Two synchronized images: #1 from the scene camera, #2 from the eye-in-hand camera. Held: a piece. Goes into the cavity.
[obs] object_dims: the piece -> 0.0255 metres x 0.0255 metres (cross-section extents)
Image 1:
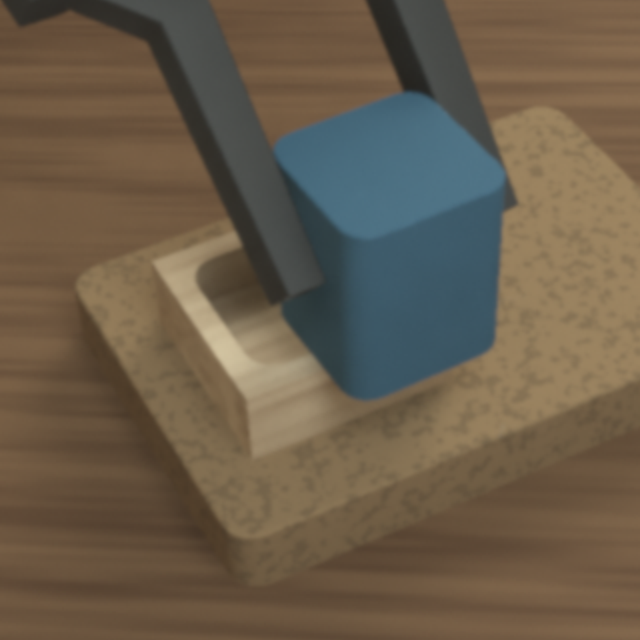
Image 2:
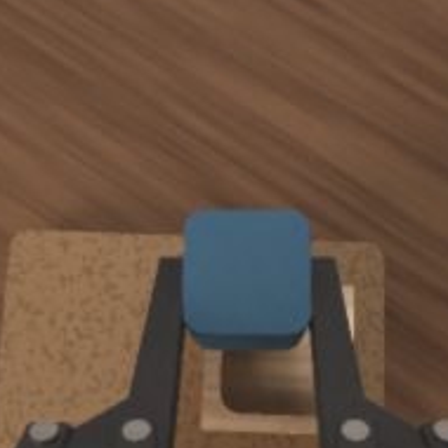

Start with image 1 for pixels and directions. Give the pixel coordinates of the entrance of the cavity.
(299, 289)
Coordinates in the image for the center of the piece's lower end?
(387, 325)
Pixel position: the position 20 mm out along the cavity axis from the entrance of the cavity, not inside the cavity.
(292, 187)
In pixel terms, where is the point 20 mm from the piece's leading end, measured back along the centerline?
(387, 222)
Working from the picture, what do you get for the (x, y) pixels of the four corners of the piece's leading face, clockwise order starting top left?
(270, 305), (415, 247), (507, 345), (356, 410)
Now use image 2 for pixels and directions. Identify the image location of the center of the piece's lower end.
(247, 295)
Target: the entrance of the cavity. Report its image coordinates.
(279, 356)
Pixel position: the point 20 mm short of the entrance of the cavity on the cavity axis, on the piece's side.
(283, 348)
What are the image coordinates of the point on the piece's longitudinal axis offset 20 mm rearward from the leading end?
(247, 280)
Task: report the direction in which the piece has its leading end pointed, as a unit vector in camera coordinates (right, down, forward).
[0.00, 0.23, 0.97]
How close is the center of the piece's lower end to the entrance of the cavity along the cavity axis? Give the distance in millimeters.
0.3 mm
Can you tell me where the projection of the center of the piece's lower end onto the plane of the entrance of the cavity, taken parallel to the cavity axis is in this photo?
(247, 296)
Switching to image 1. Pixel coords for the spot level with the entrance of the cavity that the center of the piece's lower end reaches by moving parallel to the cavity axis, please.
(387, 326)
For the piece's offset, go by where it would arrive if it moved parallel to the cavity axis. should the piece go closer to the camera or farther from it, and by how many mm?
farther from the camera, 9.0 mm
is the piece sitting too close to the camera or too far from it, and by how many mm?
too close to the camera, 9.0 mm
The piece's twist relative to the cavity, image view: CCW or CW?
CCW
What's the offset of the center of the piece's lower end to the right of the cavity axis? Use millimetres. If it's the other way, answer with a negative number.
+13.0
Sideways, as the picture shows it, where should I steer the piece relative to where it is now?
Further left
